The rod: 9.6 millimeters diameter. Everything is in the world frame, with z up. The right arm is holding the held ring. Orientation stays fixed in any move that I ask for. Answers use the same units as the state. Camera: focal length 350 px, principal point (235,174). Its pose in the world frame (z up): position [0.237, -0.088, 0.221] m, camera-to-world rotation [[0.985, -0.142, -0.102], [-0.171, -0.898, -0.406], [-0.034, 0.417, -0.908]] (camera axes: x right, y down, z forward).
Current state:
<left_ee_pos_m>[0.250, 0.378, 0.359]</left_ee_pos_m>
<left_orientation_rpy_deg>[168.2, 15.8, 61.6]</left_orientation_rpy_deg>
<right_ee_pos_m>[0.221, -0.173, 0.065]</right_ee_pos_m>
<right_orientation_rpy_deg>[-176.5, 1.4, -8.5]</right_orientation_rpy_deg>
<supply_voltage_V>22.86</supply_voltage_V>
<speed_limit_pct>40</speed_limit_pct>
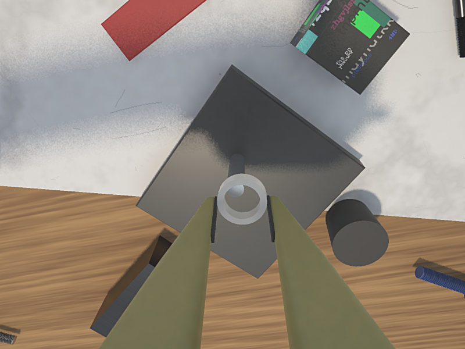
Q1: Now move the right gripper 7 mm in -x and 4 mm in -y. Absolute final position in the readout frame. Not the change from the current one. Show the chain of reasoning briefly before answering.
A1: Now at [0.221, -0.173, 0.065]
Move by [-0.007, -0.004, 0.000]
x: 0.221 - 0.007 = 0.214
y: -0.173 - 0.004 = -0.177
z: 0.065 + 0.000 = 0.065
Answer: [0.214, -0.177, 0.065]

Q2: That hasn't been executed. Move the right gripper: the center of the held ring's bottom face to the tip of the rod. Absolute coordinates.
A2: [0.217, -0.172, 0.058]
